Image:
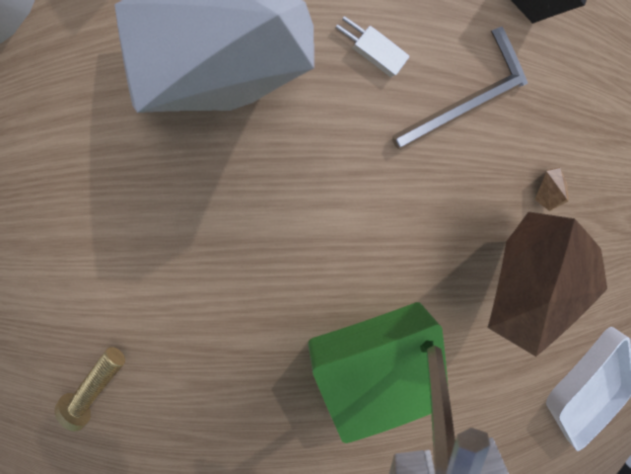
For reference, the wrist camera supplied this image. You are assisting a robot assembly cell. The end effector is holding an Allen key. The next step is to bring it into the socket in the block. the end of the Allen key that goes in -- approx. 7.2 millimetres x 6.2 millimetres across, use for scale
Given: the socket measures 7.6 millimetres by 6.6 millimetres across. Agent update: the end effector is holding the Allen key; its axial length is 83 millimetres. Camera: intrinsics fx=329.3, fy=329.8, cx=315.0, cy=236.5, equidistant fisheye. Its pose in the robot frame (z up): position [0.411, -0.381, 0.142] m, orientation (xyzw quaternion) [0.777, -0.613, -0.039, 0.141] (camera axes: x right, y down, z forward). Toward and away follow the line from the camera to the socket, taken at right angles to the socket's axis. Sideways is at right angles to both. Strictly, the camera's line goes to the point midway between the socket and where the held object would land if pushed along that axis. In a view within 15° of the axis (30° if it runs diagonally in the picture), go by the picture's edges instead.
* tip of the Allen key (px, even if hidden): x=433, y=351
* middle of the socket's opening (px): x=427, y=346
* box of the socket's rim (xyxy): [420, 340, 433, 352]
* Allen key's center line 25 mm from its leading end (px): x=438, y=386
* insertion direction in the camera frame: [-0.11, -0.27, 0.96]
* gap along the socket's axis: 8.8 mm
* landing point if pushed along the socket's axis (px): x=426, y=341

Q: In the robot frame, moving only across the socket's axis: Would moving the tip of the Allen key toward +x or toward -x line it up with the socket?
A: -x

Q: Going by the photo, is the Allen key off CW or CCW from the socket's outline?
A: It's off 13° CW.

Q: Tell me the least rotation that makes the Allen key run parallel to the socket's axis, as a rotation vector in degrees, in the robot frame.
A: [21, 2, 0]

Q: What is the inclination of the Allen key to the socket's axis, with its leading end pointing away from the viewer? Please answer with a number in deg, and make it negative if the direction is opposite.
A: 16

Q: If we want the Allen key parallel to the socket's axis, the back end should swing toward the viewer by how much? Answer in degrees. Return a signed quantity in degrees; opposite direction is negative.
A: -16

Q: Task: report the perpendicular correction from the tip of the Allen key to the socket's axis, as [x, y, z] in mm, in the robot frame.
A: [-2.8, -1.8, 0.0]

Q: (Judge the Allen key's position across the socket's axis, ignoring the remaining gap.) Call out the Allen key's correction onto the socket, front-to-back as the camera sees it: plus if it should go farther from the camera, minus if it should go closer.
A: +3.1 mm

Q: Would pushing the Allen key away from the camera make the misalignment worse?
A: No

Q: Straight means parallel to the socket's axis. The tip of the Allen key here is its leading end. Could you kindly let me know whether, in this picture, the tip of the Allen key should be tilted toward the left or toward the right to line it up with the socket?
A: The tip should be tilted toward the left.
